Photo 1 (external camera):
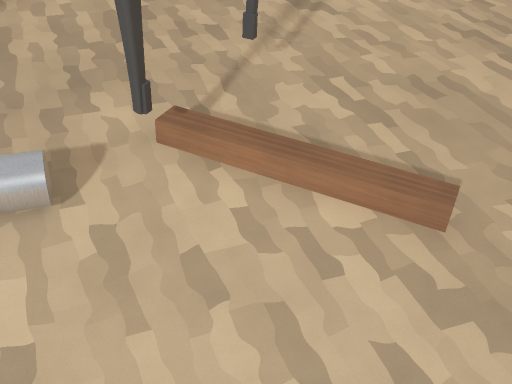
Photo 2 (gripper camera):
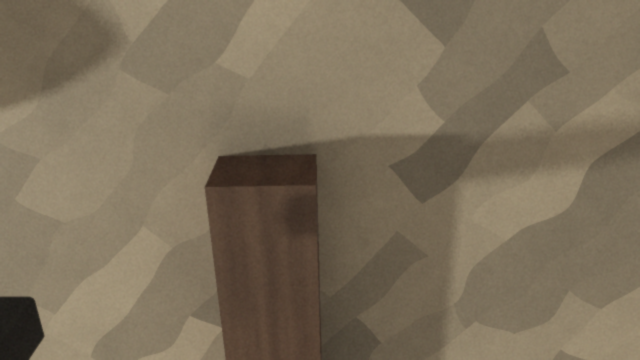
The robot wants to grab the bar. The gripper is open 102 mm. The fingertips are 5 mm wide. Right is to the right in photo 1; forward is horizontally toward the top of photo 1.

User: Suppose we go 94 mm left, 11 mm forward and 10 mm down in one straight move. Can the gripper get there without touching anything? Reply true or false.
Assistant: true
